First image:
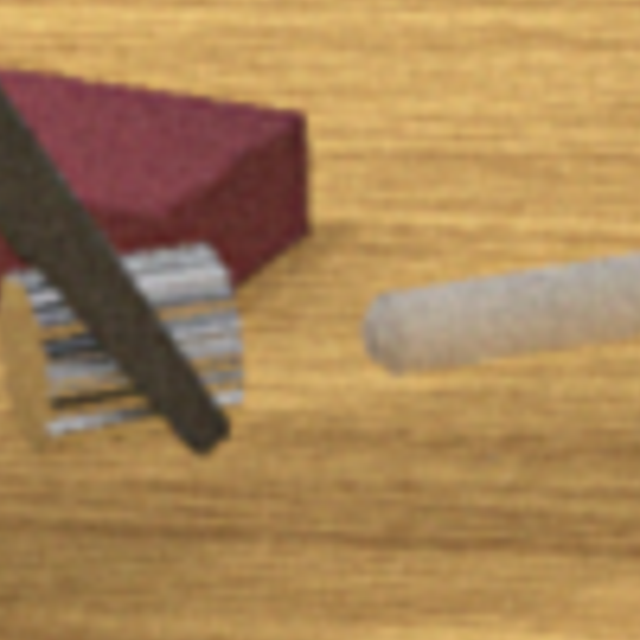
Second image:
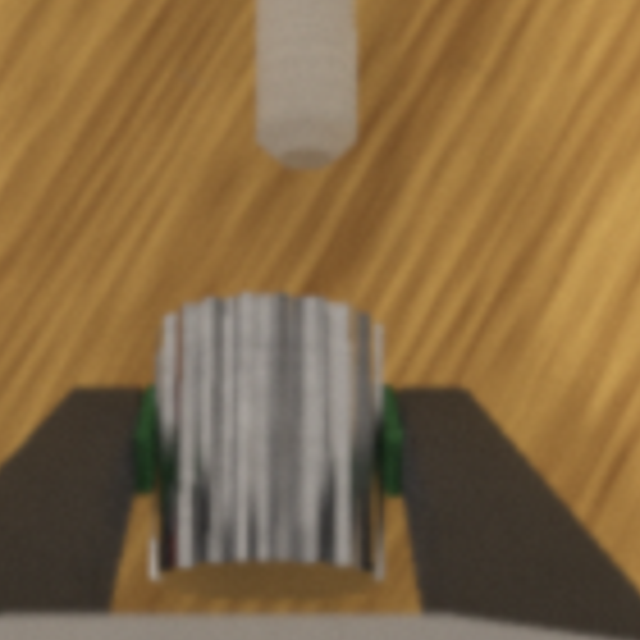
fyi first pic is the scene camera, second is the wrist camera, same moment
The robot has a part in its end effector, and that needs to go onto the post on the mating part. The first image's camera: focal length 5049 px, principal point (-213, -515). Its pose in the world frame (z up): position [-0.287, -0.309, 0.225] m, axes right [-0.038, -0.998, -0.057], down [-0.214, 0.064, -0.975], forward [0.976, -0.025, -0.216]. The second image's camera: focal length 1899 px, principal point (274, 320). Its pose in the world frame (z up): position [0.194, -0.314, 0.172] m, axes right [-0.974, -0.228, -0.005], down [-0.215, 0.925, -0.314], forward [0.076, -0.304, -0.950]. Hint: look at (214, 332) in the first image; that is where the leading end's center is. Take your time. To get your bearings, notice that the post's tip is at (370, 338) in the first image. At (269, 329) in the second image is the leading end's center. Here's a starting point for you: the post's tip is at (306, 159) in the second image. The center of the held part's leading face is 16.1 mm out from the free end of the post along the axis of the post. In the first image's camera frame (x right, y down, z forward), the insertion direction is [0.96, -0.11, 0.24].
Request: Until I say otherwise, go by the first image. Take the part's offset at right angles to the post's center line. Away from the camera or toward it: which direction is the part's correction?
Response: Toward the camera.
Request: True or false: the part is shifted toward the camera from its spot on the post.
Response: False
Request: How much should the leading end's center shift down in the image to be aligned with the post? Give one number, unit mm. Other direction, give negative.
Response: 3
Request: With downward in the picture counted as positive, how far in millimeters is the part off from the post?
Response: -3 mm
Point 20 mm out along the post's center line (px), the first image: (189, 367)
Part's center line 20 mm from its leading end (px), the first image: (31, 362)
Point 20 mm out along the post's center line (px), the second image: (306, 382)
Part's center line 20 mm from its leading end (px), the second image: (268, 569)
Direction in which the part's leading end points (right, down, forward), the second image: [0.00, -0.95, 0.31]
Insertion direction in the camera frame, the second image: [0.00, -0.95, 0.31]
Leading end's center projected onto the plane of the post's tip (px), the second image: (270, 149)
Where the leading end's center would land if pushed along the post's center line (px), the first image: (358, 309)
